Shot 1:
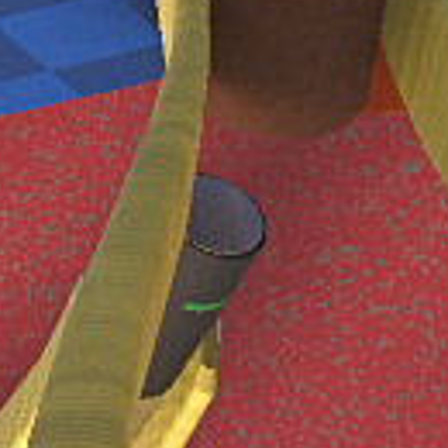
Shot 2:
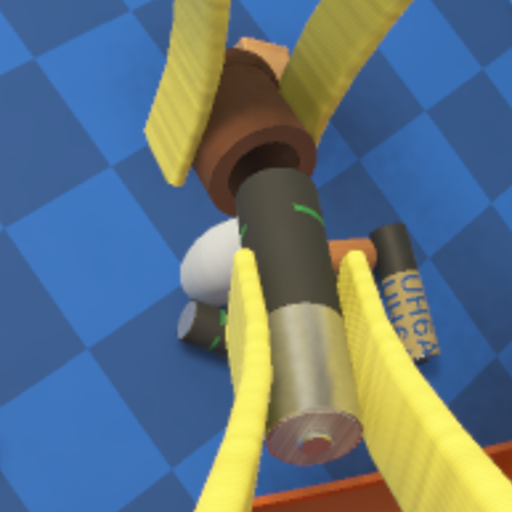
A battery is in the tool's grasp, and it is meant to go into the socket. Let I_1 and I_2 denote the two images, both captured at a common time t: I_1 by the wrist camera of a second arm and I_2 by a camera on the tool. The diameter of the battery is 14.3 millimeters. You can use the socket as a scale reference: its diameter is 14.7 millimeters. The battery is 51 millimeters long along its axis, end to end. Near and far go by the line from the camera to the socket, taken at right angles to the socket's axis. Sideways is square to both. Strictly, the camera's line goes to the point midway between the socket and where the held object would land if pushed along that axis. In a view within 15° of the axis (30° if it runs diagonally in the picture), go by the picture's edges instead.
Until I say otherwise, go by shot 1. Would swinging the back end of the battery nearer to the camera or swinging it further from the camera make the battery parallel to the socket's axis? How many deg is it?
nearer, 0.1°
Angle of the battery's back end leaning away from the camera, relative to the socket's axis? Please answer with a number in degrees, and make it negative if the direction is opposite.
0.1
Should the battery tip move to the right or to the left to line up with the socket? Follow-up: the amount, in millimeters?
right, 5 mm
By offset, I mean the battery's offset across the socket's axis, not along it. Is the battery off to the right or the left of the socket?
It's off to the left.
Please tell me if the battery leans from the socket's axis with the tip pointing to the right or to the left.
right
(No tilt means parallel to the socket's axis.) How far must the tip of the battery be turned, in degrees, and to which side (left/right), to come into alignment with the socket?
17.3 degrees, left
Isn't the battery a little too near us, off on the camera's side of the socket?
Yes
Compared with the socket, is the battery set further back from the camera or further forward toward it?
Further forward
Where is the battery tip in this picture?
(216,213)
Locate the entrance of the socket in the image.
(279,79)
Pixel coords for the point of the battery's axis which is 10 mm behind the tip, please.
(186,264)
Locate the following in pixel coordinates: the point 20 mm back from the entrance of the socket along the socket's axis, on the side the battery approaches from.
(261,199)
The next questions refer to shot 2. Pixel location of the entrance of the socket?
(264,173)
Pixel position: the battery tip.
(276,197)
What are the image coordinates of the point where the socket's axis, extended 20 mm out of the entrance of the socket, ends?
(309,245)
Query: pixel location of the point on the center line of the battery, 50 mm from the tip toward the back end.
(314,438)
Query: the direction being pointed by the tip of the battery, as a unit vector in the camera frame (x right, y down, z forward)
[0.02, -0.66, 0.75]
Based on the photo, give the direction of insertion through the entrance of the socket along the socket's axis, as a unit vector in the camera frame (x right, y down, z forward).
[-0.28, -0.63, 0.72]
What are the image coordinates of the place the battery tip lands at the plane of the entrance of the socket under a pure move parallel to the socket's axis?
(241,142)
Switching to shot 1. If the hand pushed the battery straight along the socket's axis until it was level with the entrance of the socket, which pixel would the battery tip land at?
(227,119)
